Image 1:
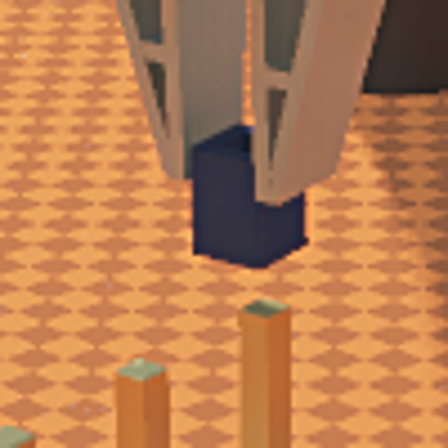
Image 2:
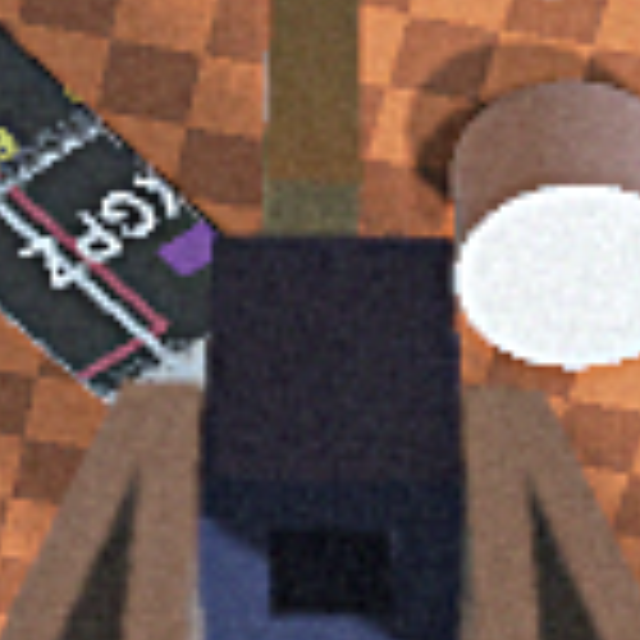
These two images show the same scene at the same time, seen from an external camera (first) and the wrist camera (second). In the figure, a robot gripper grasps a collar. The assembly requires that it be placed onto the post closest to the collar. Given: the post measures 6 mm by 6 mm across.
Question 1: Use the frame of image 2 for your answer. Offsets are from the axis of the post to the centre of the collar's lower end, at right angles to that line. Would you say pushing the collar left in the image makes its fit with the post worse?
No
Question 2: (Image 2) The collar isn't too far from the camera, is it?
No, it isn't.
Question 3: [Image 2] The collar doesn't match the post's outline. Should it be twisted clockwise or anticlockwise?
clockwise
